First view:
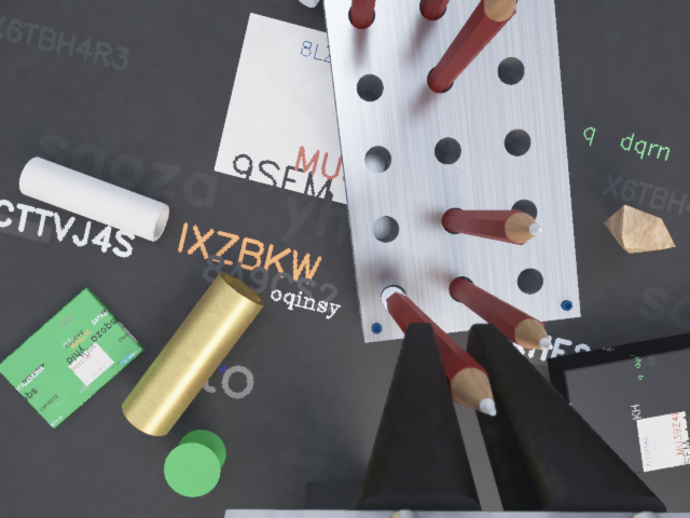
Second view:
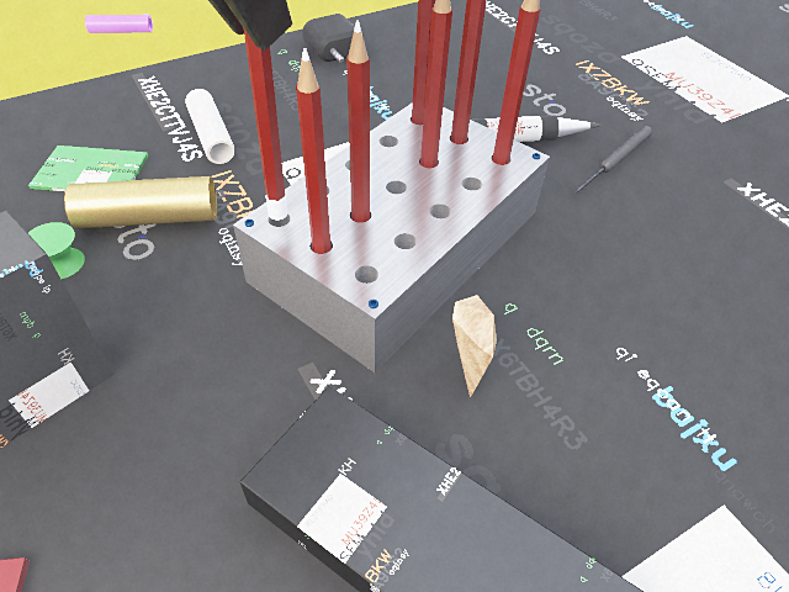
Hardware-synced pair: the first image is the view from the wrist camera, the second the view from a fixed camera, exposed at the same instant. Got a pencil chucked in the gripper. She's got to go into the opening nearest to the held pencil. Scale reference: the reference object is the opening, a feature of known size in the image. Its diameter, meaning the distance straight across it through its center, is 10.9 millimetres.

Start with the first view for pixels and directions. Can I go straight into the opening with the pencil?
No. Swing the pencil's back end 2° left, pivoting on its leading end. Shift the pencil 0.8 mm right. Then guide it straight in.
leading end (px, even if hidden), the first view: (392, 298)
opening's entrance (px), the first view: (393, 297)
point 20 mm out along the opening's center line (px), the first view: (398, 306)
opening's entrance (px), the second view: (279, 219)
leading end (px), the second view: (278, 214)
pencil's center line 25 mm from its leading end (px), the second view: (273, 174)
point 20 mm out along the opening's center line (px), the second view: (274, 187)
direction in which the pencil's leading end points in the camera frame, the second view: [-0.06, 0.62, 0.78]
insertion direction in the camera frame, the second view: [-0.03, 0.65, 0.76]
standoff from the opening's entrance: 2.2 mm
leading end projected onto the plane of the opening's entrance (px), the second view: (278, 218)
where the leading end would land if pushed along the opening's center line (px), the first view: (391, 297)
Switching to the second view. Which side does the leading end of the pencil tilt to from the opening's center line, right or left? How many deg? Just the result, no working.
1° left
